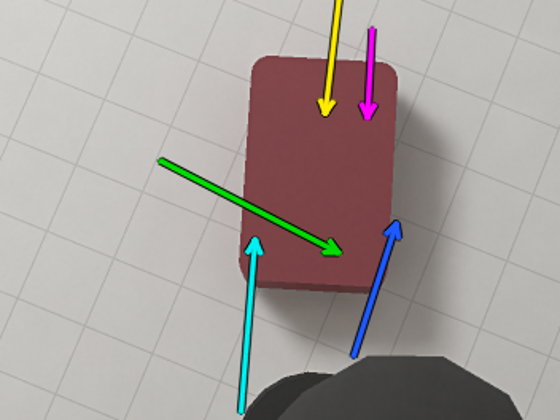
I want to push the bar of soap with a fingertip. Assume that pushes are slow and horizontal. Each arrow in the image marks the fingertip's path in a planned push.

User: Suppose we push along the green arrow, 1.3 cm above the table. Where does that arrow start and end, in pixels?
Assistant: From (160, 161) to (338, 252)

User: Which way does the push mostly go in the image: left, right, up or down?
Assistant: right

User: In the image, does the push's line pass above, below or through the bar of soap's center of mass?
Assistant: Below it

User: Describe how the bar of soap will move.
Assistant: It slides, and turns counterclockwise by about 40° (seen from above).
